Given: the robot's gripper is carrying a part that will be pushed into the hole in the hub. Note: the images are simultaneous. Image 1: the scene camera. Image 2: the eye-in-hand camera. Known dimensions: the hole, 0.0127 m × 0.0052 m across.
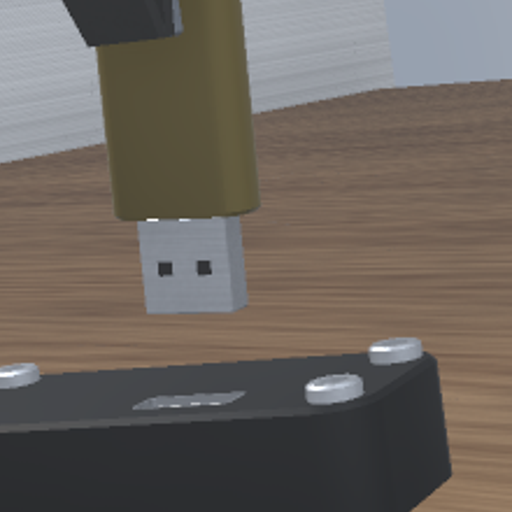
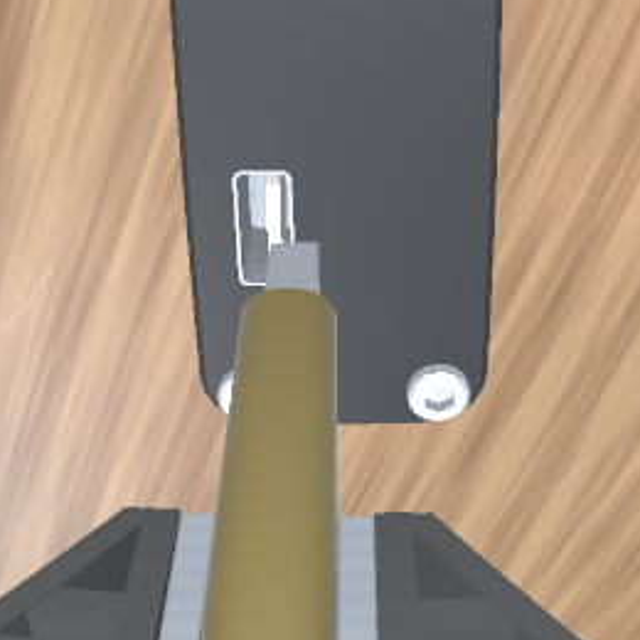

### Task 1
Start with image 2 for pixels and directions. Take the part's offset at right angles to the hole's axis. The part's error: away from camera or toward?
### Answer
Away from the camera.
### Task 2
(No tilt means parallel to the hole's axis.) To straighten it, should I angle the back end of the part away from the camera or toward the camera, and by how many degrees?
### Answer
Toward the camera, 3 degrees
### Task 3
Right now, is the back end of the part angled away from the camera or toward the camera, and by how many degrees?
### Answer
Away from the camera, 3 degrees
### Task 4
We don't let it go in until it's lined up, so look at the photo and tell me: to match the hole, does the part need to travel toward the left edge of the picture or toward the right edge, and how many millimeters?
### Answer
Toward the left edge, 3.6 mm
